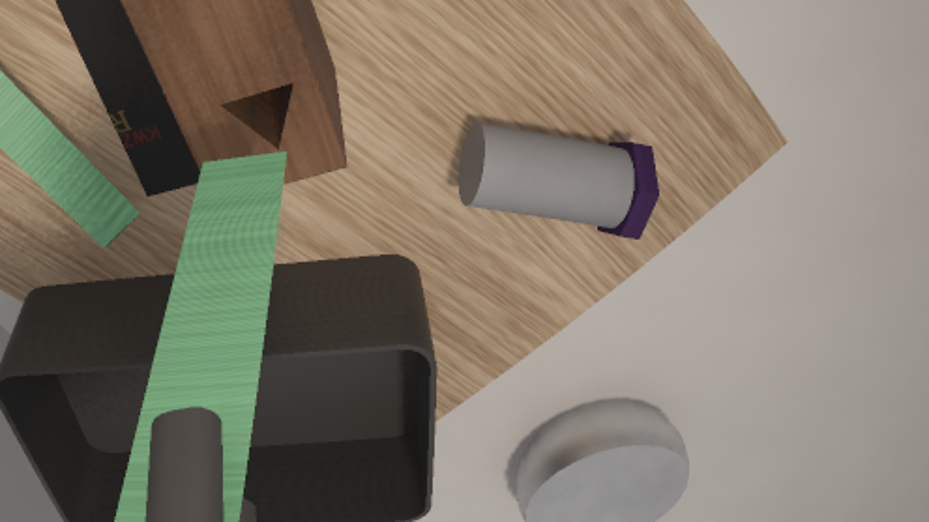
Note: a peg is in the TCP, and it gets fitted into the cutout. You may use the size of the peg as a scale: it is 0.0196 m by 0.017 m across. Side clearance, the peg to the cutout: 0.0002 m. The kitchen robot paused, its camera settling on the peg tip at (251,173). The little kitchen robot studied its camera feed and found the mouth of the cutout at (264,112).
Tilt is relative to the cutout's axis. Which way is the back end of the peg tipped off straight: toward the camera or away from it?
The back end is tipped away from the camera.

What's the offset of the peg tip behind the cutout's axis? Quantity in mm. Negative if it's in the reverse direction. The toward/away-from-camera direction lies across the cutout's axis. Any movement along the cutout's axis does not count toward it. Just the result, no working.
0

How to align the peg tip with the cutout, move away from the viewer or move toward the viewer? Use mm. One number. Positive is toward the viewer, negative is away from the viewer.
0

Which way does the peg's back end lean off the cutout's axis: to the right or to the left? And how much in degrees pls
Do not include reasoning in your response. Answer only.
Left, 3°

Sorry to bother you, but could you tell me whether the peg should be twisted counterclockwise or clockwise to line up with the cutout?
Counterclockwise

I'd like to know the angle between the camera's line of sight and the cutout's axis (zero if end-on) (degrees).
27°

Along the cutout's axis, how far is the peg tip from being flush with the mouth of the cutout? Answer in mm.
31 mm

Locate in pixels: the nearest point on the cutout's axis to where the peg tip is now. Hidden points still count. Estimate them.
(260,173)

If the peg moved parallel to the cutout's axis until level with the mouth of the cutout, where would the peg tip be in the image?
(255,112)
